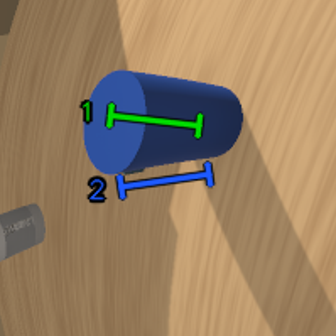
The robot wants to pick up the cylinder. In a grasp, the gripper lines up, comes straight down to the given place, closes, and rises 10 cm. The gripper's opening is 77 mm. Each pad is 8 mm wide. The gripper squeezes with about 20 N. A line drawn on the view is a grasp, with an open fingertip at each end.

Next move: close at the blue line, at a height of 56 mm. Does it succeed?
No.
